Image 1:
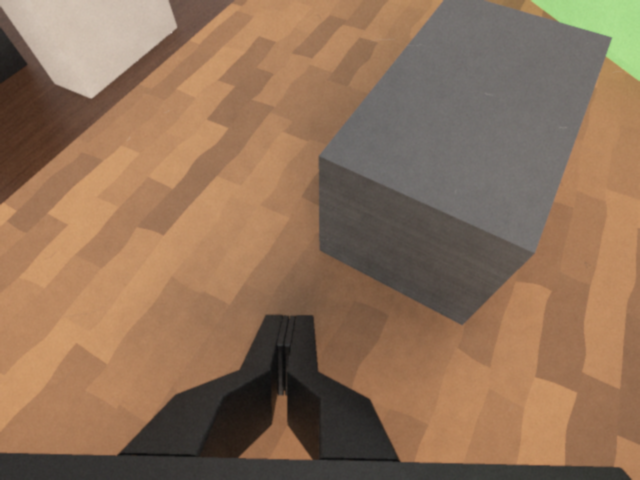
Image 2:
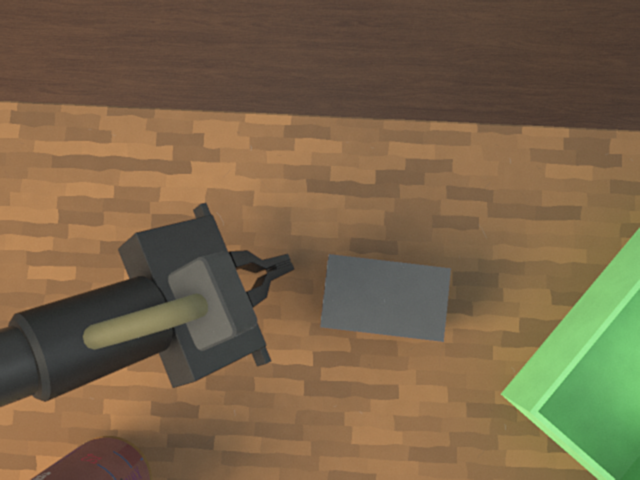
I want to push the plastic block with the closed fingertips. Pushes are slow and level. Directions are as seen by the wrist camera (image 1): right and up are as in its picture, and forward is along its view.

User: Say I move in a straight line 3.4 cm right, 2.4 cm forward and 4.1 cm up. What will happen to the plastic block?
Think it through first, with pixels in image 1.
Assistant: The push goes from (289, 338) to (387, 209).
In image 1, it goes mostly up.
The center of mass is at (456, 150). Projected to the push's height, it's at (442, 182).
The push's line passes left of the center of mass.
Pushing up, left of the center of mass, turns it clockwise.
Answer: It slides, and turns clockwise by about 5° (seen from above).
